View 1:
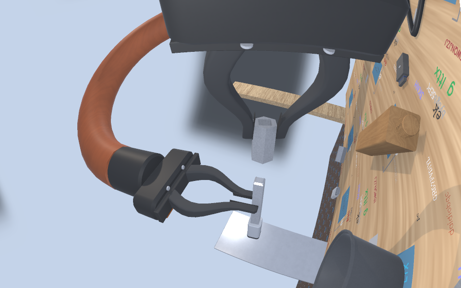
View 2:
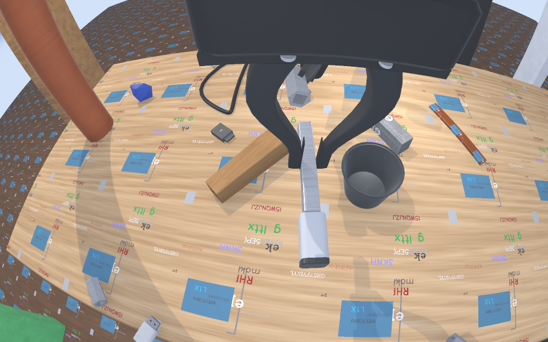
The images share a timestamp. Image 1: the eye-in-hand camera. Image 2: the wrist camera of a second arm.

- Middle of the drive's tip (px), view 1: (259, 180)
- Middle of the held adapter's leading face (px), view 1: (261, 156)
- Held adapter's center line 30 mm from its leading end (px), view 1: (264, 124)
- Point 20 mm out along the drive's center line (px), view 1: (260, 163)
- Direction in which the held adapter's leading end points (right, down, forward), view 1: [0.01, 0.83, 0.55]
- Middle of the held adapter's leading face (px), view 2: (299, 99)
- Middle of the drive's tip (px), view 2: (304, 124)
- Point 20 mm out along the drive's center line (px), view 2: (302, 105)
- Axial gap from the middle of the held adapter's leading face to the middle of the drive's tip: 26.4 mm
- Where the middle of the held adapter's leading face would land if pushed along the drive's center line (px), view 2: (301, 124)
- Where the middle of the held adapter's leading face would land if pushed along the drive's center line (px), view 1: (259, 178)

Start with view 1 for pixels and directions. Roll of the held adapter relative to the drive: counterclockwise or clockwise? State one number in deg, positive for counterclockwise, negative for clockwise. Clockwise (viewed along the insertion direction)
+15.5

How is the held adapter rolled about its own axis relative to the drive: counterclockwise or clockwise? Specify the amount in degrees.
Counterclockwise, 15.5 degrees

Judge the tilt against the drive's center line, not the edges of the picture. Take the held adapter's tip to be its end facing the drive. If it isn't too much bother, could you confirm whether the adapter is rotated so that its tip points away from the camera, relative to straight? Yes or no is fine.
No

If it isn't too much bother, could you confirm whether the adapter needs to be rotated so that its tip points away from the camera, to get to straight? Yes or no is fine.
Yes

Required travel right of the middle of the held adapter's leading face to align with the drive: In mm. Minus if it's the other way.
-0.2

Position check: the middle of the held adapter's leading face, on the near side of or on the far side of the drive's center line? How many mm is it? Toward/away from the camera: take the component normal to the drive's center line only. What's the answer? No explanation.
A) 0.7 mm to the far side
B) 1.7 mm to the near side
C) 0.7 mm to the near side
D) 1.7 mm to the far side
D

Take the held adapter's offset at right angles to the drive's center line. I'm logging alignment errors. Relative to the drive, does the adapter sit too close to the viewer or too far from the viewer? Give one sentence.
It sits too far from the viewer.

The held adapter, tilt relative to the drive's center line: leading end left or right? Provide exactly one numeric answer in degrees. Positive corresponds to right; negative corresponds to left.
-0.8
